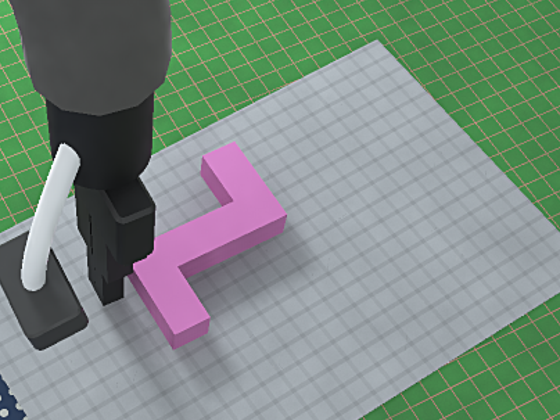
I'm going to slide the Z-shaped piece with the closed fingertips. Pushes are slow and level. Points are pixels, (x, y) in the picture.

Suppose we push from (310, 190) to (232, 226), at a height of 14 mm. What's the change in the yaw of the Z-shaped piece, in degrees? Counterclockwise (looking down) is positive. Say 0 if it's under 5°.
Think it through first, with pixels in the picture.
In the picture, it goes mostly left.
The center of mass is at (205, 242).
The push's line passes through the center of mass.
Pushing left, through the center of mass, slides it with almost no turn.
Answer: 0
